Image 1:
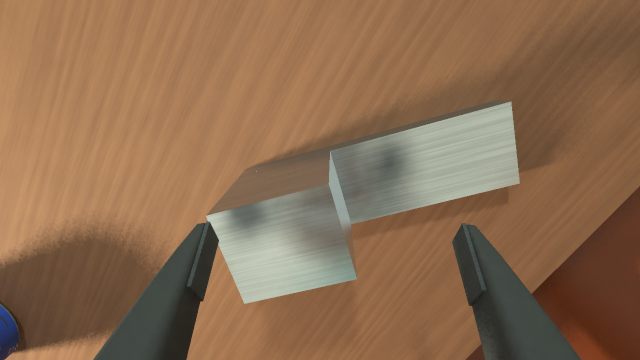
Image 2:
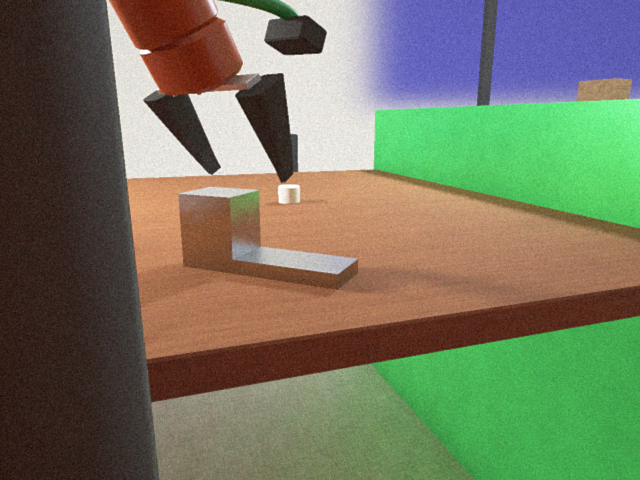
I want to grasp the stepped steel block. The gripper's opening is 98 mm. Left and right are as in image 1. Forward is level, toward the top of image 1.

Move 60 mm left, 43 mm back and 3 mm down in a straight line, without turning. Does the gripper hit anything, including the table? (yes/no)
no
